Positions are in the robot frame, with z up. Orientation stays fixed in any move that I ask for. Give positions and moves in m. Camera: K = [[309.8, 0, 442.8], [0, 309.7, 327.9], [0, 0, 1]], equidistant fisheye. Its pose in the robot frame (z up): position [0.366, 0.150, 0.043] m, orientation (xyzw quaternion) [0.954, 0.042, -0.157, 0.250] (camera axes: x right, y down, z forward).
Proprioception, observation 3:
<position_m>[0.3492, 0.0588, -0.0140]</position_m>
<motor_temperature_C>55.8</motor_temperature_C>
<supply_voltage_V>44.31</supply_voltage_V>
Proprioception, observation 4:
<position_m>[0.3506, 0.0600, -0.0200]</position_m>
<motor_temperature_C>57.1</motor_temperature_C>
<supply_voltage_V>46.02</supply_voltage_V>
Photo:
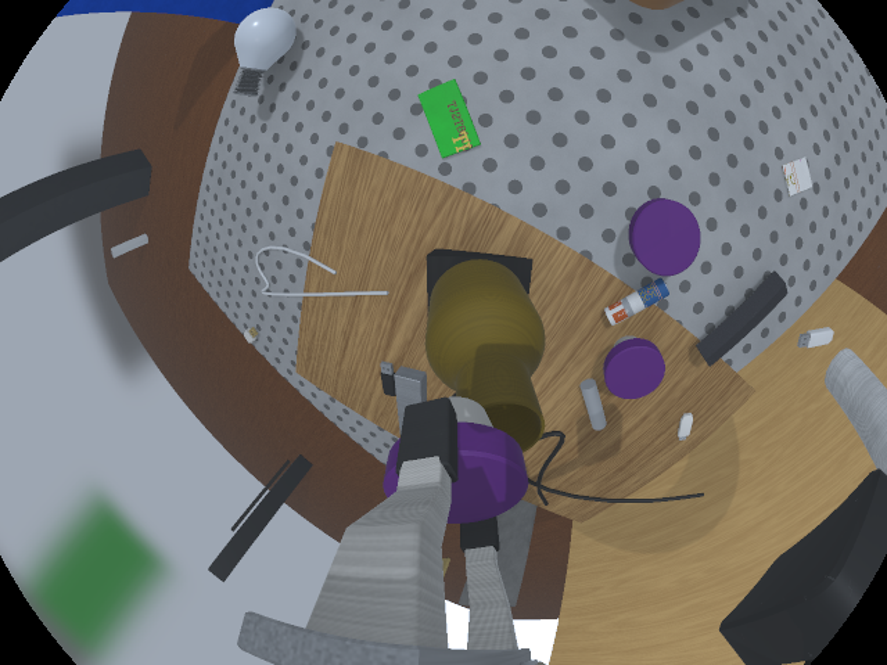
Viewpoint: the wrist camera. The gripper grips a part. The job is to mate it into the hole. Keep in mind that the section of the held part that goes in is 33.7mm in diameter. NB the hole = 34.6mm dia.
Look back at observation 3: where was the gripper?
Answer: [0.3492, 0.0588, -0.0140]
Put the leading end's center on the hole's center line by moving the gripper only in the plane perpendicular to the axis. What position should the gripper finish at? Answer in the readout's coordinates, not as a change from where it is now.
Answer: [0.3695, 0.0518, -0.0261]
